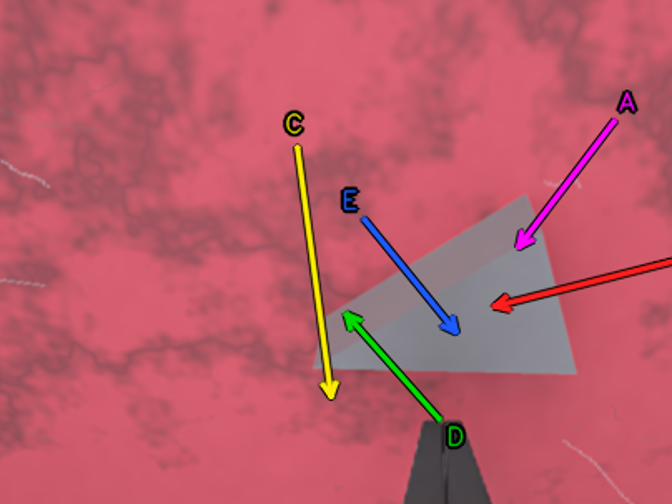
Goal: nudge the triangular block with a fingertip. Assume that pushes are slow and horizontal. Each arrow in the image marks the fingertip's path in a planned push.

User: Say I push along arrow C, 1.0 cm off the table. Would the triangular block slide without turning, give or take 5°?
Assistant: No.
